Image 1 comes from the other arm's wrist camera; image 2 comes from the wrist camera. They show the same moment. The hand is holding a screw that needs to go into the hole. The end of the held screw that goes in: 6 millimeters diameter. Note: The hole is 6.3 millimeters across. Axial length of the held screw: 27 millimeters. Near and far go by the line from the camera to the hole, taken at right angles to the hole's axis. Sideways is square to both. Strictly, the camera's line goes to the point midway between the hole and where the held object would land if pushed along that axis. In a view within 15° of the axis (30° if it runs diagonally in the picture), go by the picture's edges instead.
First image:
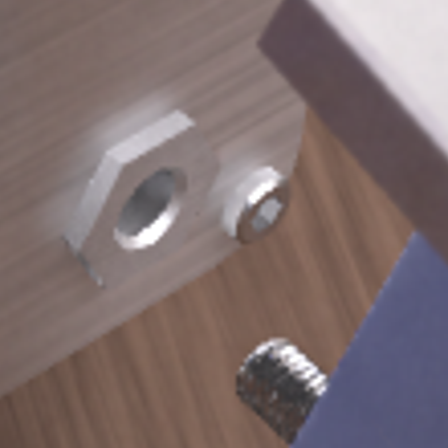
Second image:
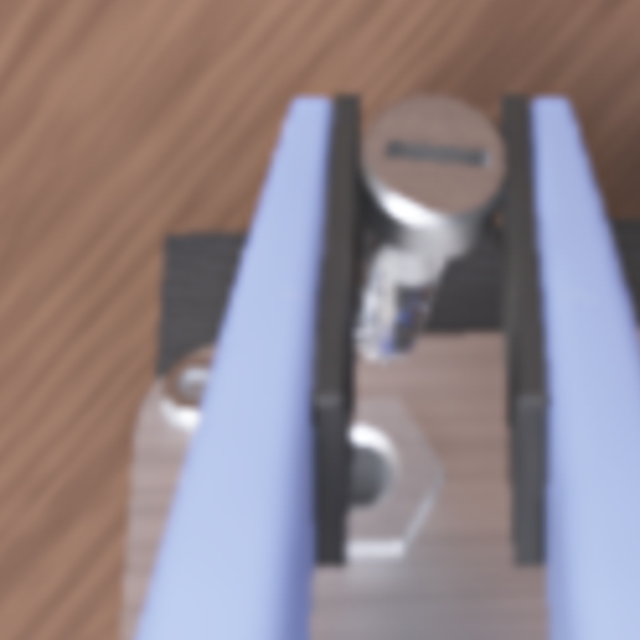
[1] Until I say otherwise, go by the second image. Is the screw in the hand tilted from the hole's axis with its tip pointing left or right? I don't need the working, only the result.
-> left
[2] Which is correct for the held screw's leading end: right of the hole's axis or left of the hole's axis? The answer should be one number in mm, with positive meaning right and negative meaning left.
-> +2.9
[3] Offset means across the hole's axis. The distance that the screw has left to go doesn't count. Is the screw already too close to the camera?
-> No
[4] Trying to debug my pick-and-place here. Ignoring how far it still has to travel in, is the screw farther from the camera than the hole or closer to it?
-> Farther
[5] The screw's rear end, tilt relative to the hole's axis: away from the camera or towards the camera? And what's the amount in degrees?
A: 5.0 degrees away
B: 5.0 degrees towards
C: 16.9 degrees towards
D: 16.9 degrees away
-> B
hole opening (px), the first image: (152, 208)
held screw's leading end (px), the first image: (264, 369)
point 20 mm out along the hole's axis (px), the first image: (336, 348)
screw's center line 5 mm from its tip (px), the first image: (304, 406)
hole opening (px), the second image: (355, 469)
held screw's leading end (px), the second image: (384, 329)
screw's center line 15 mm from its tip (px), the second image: (412, 236)
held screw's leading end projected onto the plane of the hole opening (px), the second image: (386, 428)
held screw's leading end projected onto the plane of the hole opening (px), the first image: (122, 258)
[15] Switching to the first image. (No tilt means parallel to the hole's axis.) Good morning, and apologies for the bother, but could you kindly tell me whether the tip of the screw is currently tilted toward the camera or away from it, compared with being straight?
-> Away
